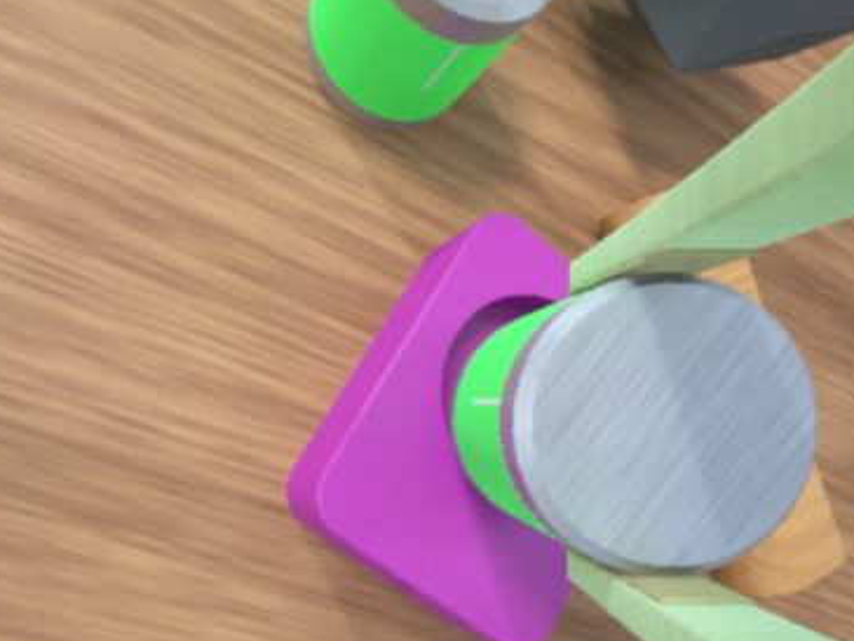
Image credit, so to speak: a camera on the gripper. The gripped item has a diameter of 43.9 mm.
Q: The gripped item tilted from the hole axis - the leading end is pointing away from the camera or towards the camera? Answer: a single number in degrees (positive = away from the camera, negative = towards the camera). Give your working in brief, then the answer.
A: If it were straight, the gripped item would be seen about 39° from end-on
It's seen about 21° from end-on
Its rear end leans 39 - 21 = 18° towards the camera, so its leading end points away from the camera
Final answer: 18
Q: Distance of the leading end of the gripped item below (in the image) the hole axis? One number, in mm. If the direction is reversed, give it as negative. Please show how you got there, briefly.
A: Leading end at (549, 418), hole at (533, 396)
Gap along the axis ≈ 6.4 mm
Pushed straight in, it lands at (530, 420)
Its miss has a component of 22.8 px down in the image
Scale that way ≈ 4.47 px/mm
Offset = 22.8 / 4.47 = 5.1 mm
Final answer: 5.1
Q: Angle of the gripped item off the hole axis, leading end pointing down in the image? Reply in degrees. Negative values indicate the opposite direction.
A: -3
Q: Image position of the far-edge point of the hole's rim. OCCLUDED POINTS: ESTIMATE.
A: (616, 387)
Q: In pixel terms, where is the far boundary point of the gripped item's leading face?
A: (642, 408)
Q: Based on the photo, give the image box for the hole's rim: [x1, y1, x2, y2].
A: [441, 294, 617, 501]
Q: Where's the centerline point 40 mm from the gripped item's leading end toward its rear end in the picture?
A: (650, 423)
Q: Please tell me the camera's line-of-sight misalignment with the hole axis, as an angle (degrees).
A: 38 degrees
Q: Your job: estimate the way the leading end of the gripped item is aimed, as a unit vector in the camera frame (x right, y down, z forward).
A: [0.01, 0.00, 1.00]
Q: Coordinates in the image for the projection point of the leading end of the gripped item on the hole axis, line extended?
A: (553, 393)
